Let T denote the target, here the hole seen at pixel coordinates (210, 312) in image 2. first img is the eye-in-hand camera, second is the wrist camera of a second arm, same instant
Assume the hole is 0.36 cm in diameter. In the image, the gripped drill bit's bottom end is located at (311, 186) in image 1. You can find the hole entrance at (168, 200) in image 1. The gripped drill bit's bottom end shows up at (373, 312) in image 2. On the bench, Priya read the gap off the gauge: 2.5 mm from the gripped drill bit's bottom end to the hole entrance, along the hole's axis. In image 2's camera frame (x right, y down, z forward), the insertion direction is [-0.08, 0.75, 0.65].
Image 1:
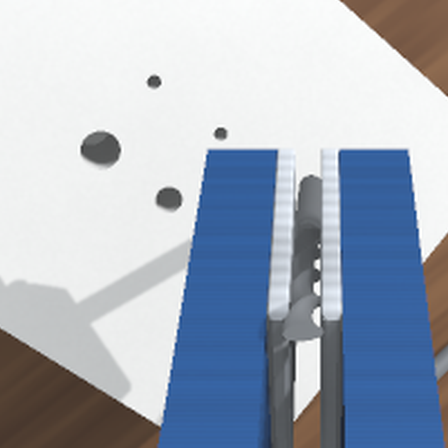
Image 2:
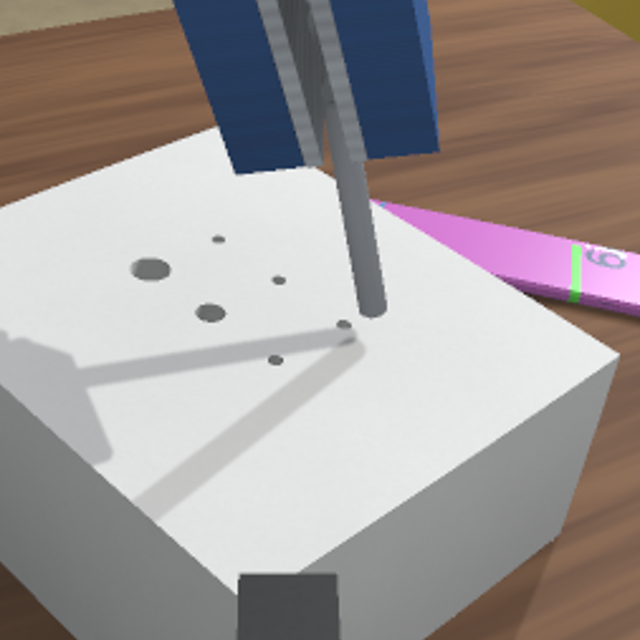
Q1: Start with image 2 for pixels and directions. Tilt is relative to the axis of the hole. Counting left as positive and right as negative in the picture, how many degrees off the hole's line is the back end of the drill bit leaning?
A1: 16°
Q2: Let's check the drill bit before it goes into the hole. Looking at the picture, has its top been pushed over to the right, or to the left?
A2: Left
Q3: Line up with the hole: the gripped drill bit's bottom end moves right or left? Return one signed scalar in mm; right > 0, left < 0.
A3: -18.9
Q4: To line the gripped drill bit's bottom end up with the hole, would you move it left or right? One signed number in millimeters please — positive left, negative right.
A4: 18.9
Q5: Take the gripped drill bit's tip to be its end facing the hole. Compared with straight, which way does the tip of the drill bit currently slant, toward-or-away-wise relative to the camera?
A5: Toward the camera
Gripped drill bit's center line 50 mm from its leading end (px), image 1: (305, 295)
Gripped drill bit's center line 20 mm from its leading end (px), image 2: (346, 157)
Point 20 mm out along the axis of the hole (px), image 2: (221, 165)
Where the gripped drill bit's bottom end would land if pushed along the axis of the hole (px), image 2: (370, 329)
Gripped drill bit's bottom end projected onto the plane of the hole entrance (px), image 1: (306, 182)
